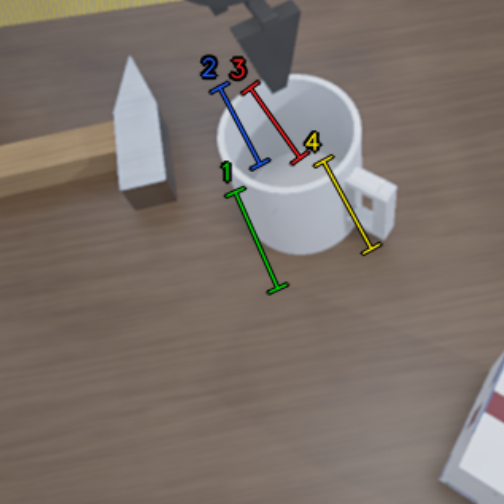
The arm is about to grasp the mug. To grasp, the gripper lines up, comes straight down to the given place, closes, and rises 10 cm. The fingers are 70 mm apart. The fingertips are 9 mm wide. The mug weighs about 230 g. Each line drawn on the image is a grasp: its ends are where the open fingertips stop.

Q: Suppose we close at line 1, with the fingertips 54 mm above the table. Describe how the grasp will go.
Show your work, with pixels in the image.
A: Open fingertips: [235, 192] and [277, 288]
Way in: a finger hits the mug at [225, 163].
Answer: A finger hits the mug on the way in.
